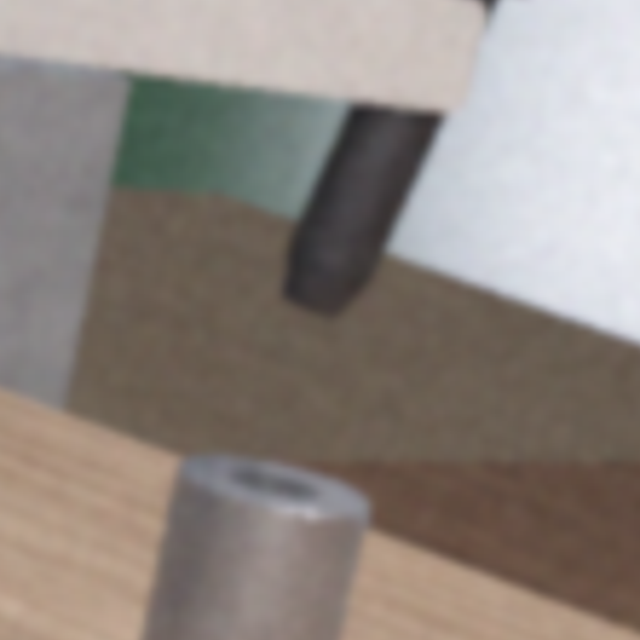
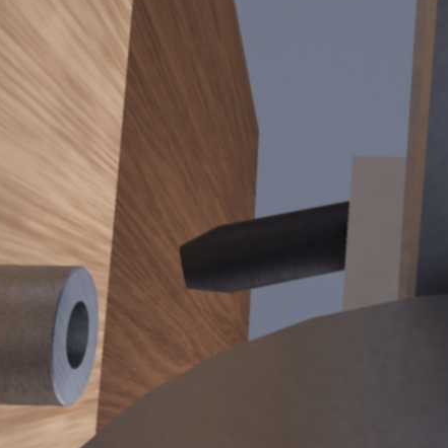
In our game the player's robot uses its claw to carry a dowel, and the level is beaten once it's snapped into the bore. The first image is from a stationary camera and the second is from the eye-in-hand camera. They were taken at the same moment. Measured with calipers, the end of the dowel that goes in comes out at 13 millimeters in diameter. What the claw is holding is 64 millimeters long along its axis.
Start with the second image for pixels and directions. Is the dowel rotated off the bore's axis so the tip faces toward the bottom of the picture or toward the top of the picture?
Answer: Down
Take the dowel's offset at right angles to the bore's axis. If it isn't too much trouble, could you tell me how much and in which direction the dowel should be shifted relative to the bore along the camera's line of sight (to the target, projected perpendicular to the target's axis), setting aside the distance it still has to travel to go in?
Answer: 8.9 mm away from the camera
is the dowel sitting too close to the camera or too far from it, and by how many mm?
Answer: too close to the camera, 8.9 mm
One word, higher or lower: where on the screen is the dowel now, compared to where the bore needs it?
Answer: higher
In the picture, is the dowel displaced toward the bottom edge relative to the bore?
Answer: No
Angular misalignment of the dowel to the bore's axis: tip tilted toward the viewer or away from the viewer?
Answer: Toward
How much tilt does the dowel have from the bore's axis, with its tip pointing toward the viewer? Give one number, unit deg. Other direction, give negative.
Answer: 6.4
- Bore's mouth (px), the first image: [274, 484]
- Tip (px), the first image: [308, 309]
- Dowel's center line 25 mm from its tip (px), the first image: [382, 145]
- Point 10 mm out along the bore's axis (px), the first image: [289, 413]
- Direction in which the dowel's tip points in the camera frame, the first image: [-0.40, 0.91, 0.11]
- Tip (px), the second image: [183, 267]
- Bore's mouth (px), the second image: [78, 334]
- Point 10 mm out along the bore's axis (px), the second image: [128, 335]
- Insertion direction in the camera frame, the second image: [-1.00, -0.01, 0.02]
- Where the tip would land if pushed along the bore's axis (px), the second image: [67, 265]
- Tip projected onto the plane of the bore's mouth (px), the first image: [275, 459]
